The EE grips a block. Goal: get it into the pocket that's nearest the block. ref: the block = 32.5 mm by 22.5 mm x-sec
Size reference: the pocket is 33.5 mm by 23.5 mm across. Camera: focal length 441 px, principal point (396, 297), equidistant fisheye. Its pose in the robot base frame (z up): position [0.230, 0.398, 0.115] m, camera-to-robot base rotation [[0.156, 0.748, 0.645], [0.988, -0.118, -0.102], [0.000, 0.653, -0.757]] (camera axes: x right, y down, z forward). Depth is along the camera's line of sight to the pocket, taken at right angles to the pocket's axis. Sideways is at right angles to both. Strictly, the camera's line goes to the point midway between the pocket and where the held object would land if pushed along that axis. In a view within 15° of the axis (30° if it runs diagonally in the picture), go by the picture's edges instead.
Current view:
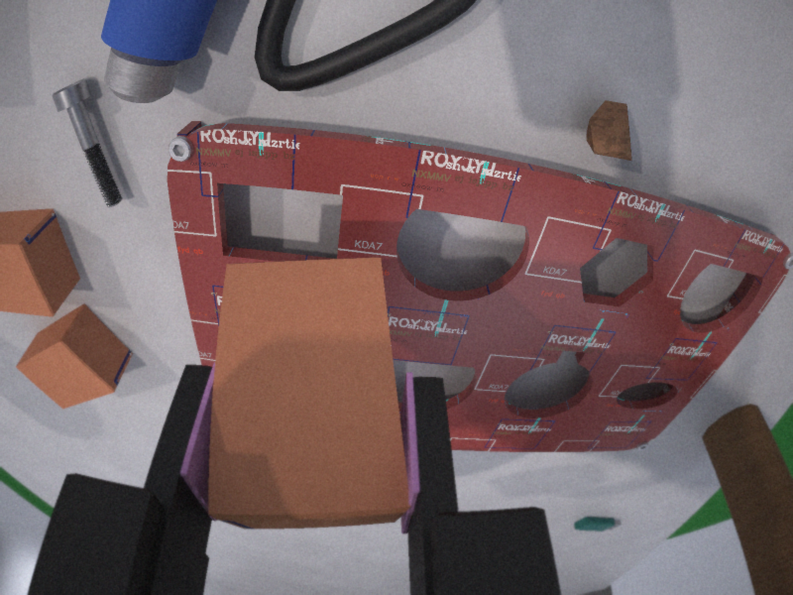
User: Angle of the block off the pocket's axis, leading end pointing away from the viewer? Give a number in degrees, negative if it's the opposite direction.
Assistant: -12
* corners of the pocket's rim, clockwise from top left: (217, 183), (343, 195), (336, 268), (223, 255)
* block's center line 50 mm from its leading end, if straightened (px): (264, 496)

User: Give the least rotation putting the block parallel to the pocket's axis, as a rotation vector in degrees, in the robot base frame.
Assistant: [4, -17, 0]

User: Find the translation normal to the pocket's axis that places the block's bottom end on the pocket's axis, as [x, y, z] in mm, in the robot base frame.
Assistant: [-4.5, -10.9, 0.0]

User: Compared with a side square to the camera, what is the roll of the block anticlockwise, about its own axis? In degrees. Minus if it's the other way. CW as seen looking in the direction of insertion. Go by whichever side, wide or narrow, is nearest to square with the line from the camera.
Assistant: 5

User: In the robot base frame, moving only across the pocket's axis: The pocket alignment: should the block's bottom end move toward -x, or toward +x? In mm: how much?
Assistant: -x, 4.5 mm
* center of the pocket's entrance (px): (278, 226)
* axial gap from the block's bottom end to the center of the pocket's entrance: 23.0 mm

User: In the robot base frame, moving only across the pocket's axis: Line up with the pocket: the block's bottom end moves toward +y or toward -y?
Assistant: -y

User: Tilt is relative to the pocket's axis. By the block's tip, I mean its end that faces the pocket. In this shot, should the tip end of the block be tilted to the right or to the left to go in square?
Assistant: It should be tilted to the right.

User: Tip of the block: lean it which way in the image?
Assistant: Right
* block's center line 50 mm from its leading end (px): (313, 517)

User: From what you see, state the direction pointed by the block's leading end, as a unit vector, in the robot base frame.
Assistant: [-0.28, -0.07, -0.96]

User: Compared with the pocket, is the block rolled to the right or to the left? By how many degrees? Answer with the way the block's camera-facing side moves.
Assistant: left, 5 deg

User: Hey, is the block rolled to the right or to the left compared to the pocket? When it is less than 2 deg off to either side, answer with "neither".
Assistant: left
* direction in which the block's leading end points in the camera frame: [-0.11, -0.83, 0.55]
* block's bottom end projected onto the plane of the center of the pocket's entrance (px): (320, 234)
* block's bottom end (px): (306, 289)
